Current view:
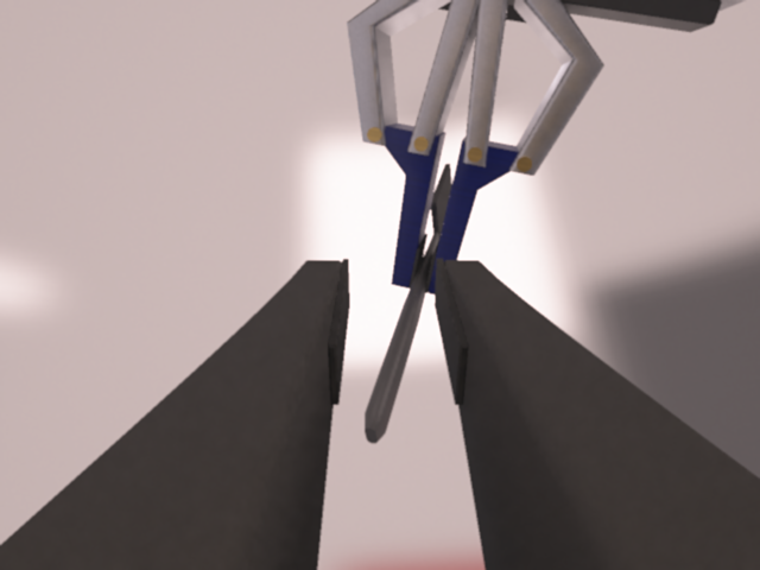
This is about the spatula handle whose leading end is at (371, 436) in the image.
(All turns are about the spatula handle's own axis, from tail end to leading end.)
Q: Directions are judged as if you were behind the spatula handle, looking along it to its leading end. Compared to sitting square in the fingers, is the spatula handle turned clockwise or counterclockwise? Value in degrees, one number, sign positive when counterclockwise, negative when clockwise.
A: -15
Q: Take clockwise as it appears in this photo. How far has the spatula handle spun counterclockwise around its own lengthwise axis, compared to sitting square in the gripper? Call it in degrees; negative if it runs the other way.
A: 15
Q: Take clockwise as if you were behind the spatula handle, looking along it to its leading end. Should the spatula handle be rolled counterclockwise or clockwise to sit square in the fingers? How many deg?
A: 15 deg counterclockwise
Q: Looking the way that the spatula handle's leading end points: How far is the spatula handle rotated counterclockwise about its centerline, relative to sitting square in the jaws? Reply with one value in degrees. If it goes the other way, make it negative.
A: -15
